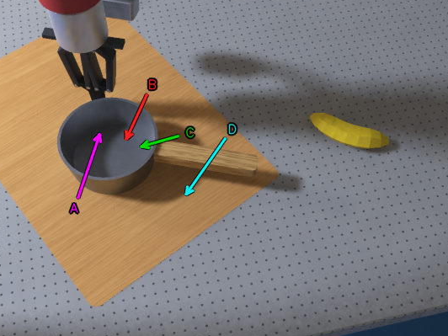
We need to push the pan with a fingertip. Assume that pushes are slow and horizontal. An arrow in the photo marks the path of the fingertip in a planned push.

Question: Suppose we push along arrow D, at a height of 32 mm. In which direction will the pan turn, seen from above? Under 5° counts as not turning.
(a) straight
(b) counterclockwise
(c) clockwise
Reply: c
